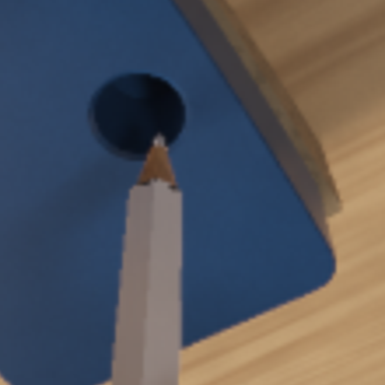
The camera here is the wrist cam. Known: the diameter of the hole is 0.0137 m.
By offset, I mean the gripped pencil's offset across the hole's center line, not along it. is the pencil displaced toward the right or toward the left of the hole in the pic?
toward the right
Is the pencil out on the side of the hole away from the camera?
Yes
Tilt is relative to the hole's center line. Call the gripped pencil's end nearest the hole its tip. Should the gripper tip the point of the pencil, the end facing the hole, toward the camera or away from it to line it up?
Away from it
